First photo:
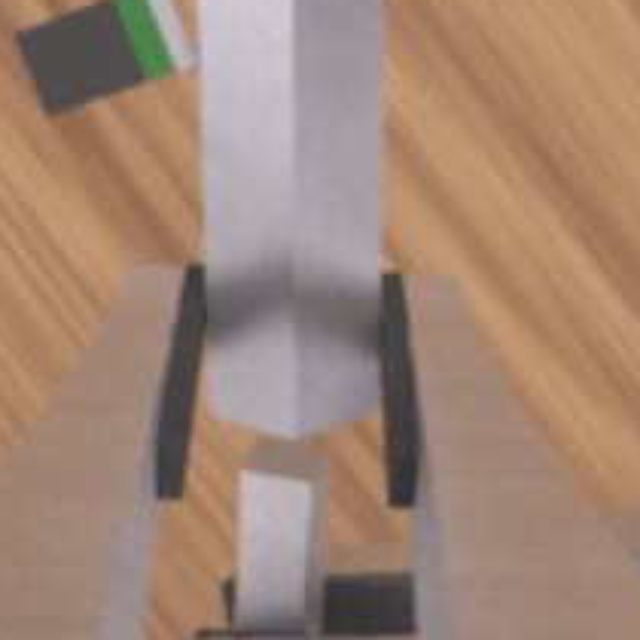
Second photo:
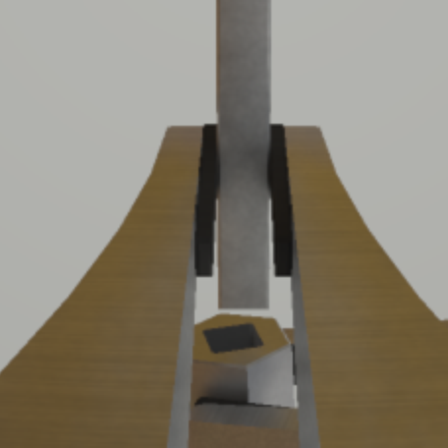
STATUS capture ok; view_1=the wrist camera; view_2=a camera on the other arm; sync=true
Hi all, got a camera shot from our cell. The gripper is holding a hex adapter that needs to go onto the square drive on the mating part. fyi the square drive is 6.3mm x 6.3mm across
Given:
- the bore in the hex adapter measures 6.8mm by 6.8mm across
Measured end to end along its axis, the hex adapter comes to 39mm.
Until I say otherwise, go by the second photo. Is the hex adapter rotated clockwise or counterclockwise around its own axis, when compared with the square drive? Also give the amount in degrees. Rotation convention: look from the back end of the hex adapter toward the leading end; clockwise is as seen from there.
clockwise, 13 deg
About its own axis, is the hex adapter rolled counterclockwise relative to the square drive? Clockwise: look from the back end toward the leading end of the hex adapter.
no
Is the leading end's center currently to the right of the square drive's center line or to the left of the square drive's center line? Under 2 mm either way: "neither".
neither
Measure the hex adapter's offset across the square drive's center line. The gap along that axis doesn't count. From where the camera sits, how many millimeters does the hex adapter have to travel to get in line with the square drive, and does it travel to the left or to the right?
1.4 mm, to the right
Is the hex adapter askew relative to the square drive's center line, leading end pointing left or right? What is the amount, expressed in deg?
left, 3 deg
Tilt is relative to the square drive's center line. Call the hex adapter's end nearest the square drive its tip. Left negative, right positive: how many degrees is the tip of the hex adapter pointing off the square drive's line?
-3°
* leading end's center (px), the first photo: (293, 391)
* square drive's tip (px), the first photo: (285, 457)
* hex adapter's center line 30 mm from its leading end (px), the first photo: (290, 50)
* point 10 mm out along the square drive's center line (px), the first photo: (289, 352)
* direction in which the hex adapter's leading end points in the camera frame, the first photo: [0.01, 0.96, 0.28]
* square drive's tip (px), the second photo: (243, 299)
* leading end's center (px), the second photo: (232, 338)
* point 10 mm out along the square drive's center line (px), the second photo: (243, 367)
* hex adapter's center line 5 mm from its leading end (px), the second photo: (234, 370)
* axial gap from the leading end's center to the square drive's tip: 5.6 mm
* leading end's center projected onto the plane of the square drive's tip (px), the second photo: (232, 299)
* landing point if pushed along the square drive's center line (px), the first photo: (290, 449)
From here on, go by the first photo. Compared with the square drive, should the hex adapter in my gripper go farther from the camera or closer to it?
It should go closer to the camera.
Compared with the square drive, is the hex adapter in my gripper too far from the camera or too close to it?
It's too far from the camera.
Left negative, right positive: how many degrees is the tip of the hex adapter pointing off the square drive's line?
2°
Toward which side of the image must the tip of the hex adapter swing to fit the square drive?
Left
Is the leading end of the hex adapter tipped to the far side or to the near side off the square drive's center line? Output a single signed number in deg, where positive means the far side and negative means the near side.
2
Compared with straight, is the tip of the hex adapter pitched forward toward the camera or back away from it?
The tip is pitched back away from the camera.
